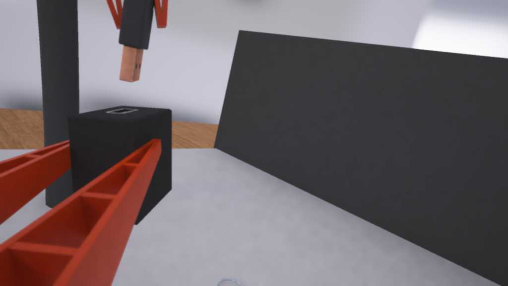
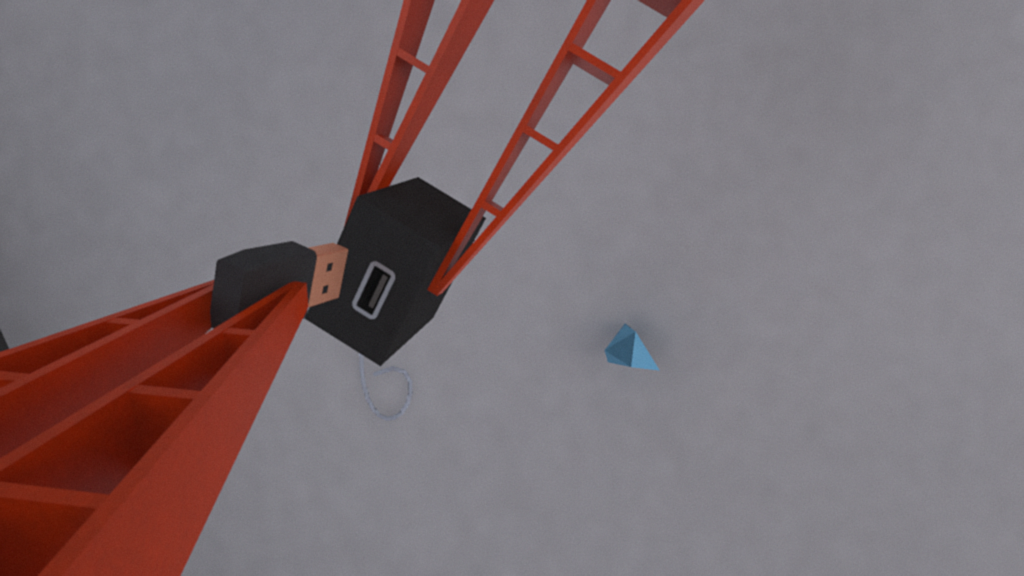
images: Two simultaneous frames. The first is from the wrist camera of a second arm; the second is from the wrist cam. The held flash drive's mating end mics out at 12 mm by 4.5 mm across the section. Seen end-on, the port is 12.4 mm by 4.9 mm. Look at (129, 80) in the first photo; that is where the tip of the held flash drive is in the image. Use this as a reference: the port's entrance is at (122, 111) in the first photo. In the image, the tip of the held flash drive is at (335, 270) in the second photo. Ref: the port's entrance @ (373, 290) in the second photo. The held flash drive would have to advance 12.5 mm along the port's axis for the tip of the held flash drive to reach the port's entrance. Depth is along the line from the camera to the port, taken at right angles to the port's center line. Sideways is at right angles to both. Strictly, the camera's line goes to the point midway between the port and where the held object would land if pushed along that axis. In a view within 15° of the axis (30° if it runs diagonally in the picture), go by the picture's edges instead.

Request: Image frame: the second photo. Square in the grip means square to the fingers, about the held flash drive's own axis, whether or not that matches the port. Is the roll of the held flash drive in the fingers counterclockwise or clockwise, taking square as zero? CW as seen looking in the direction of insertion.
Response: clockwise
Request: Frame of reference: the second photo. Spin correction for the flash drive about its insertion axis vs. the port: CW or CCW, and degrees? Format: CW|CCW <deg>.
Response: CW 13.1
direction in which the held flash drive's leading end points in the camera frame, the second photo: [0.38, -0.20, 0.90]
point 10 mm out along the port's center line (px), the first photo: (121, 85)
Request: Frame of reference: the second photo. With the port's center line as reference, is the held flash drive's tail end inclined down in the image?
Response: no
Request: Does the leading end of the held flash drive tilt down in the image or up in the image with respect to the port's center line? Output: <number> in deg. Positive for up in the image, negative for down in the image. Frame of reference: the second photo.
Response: -8.5
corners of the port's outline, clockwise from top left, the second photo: (374, 264), (391, 275), (372, 315), (355, 305)
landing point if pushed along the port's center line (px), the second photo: (361, 256)
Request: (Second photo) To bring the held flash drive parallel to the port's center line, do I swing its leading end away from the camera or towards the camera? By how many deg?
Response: away, 5.0°
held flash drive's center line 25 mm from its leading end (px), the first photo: (139, 9)
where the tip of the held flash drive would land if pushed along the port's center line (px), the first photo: (130, 113)
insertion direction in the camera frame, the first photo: [-0.06, 0.97, 0.22]
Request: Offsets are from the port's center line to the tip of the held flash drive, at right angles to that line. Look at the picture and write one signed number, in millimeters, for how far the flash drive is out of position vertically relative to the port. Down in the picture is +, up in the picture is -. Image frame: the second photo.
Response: -9 mm
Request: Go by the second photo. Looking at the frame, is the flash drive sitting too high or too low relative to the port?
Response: Too high
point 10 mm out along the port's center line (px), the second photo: (354, 303)
